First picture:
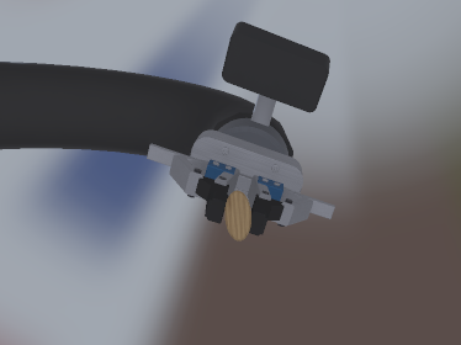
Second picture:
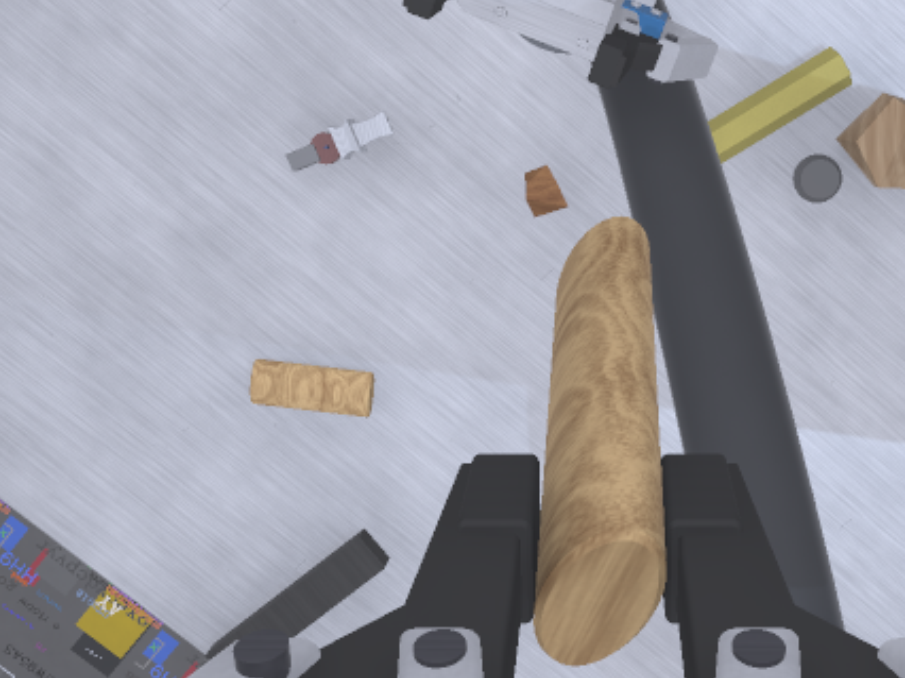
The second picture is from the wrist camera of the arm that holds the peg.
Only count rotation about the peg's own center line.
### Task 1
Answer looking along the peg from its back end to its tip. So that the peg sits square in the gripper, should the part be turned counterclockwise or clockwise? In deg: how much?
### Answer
19° counterclockwise
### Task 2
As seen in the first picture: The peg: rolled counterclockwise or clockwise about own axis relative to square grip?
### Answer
counterclockwise
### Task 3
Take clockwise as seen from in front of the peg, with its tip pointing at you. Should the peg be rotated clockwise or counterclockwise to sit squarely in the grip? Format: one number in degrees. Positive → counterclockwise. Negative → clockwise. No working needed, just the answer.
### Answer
-19
